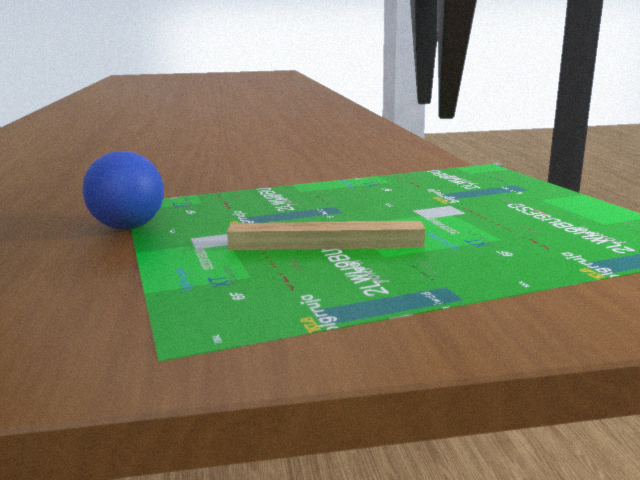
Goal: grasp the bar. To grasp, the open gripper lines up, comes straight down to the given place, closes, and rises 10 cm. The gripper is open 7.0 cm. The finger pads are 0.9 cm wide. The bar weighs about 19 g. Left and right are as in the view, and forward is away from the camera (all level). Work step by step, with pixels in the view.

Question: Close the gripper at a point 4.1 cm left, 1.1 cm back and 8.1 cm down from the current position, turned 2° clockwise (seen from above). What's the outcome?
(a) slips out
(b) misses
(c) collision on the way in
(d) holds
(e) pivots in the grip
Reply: Open fingertips: (374, 253) and (368, 220)
Their height above the table: 0.6 cm
Way in: clear.
The fingers overlap it by 0.7 cm from their tips.
Width at the pads: 1.7 cm
Once gripped, the pads press on it head-on.
Weight: about 19 g
Center of mass: (325, 235), 3.0 cm horizontally from the middle of where it's gripped
The pads can hold that.
Answer: d
